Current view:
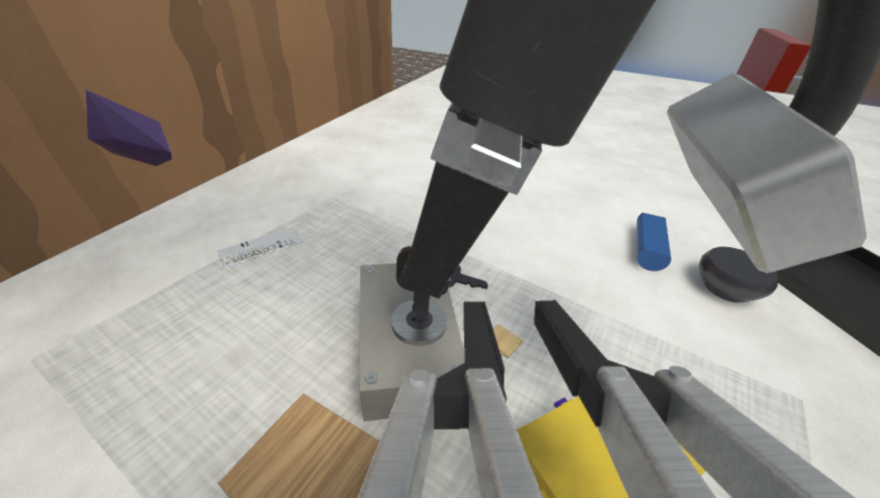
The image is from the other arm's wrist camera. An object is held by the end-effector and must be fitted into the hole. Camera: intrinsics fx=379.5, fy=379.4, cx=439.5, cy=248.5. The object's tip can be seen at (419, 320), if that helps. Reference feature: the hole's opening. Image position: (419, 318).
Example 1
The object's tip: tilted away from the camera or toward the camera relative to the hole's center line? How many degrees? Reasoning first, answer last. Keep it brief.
Tip at (419, 320)
10 mm back along its center line: (420, 308)
If it were straight, that would be at (419, 307)
The difference has a component of 0.5 px toward the camera
At about 1.46 px/mm, that's 0.5 / 1.46 = 0.3 mm
Its tail end leans asin(0.3 / 10) = 2° that way, so its tip points away from the camera
So: 2 degrees away
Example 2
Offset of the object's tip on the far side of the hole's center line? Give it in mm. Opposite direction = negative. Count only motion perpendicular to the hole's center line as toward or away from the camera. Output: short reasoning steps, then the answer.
Tip at (419, 320), hole at (419, 318)
Gap along the axis ≈ 1.6 mm
Pushed straight in, it lands at (419, 322)
Its miss has a component of 4.1 px toward the camera
Scale that way ≈ 1.45 px/mm
Offset = 4.1 / 1.45 = 2.8 mm
So: -2.8
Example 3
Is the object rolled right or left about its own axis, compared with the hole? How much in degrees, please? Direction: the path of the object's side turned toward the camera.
20 degrees left
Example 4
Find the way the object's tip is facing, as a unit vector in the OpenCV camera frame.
[-0.09, 0.77, 0.64]
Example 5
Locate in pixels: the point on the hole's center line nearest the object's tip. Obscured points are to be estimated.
(419, 316)
